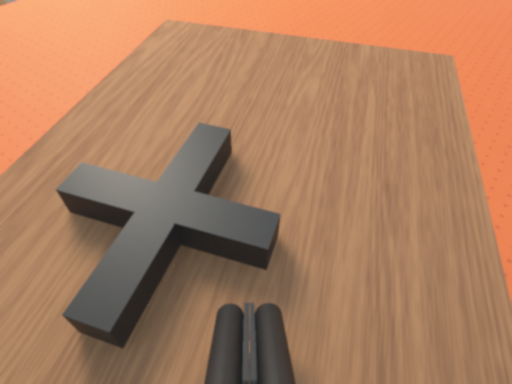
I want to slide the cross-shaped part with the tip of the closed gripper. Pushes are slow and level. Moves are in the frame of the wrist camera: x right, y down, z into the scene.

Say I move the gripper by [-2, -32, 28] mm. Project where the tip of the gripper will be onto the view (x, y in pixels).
[245, 221]

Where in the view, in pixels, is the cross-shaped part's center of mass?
[168, 213]

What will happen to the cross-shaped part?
It slides, and turns counterclockwise by about 15° (seen from above).
